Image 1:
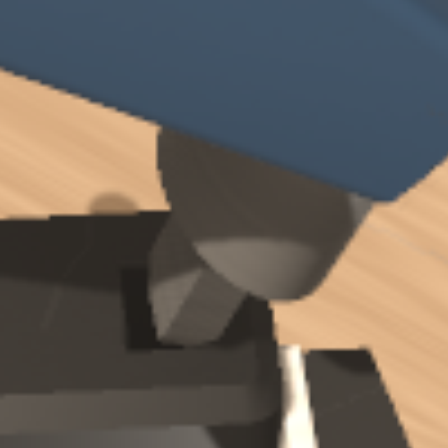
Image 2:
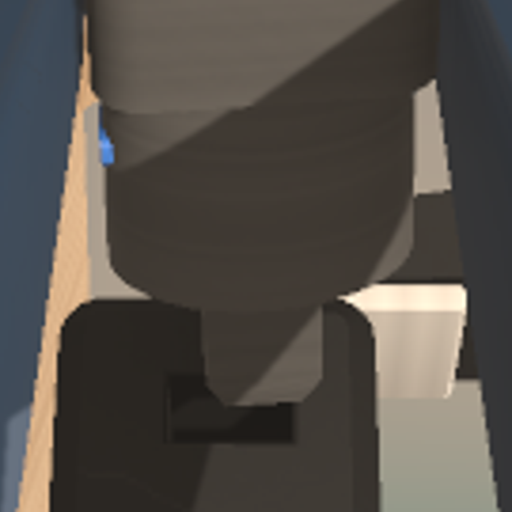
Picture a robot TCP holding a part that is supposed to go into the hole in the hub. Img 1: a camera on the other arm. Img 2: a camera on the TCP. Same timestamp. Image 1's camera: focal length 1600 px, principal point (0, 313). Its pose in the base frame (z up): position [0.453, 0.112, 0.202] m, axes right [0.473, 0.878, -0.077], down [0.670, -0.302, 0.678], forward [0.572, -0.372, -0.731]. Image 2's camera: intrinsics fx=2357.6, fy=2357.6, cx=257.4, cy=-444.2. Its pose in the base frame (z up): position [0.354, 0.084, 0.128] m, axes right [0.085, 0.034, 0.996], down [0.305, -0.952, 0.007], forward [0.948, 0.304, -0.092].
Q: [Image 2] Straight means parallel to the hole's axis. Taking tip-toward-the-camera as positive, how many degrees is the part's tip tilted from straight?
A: 23 degrees
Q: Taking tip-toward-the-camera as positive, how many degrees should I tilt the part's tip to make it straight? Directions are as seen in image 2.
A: -23 degrees
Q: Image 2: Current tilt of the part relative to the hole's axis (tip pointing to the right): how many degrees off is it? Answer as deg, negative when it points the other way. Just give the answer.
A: 1
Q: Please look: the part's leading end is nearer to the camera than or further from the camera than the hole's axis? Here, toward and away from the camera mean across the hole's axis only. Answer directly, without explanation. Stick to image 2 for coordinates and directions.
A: further
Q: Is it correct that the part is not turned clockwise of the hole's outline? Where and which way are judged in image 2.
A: Yes
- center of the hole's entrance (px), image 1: (157, 304)
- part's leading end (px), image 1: (170, 317)
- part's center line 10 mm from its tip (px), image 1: (225, 223)
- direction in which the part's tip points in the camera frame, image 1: [-0.32, 0.66, 0.68]
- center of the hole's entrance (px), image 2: (230, 405)
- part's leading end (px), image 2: (262, 389)
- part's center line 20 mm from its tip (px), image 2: (259, 162)
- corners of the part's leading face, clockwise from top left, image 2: (223, 378), (298, 372), (302, 400), (226, 406)
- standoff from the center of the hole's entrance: 1 mm
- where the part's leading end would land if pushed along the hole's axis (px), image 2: (262, 394)
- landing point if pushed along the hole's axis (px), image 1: (170, 325)
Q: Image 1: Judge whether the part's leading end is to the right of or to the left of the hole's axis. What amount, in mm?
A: 1 mm right
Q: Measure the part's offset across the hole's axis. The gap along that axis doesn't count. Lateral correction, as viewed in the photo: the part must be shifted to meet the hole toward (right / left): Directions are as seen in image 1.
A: Left
